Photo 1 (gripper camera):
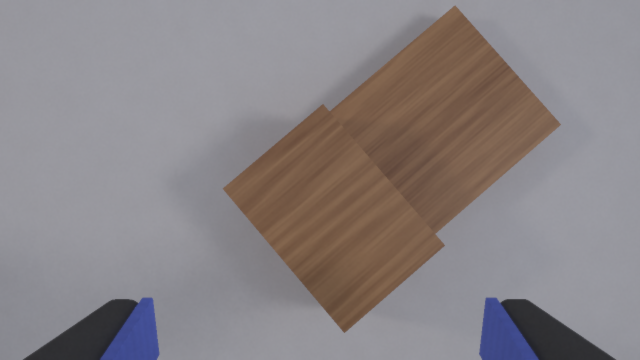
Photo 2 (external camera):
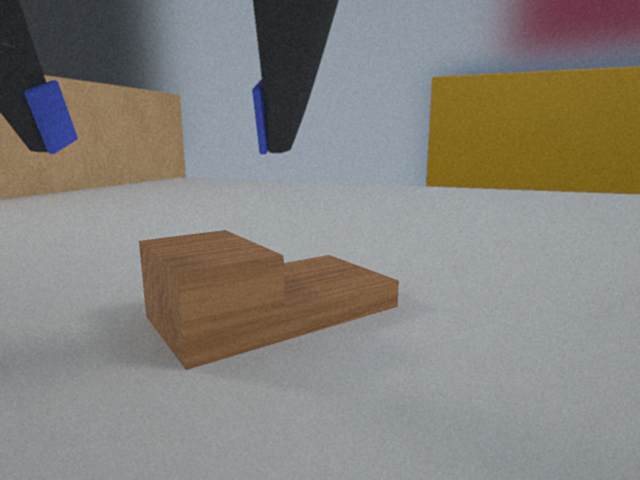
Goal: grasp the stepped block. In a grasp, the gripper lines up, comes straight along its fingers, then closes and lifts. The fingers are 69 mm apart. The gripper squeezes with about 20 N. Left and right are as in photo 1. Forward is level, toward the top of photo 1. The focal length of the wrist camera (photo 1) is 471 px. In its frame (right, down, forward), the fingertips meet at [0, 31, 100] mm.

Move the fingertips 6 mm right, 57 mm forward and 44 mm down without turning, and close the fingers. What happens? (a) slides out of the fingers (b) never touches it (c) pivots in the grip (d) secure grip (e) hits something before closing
a

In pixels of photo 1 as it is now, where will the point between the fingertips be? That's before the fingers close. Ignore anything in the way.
[339, 103]
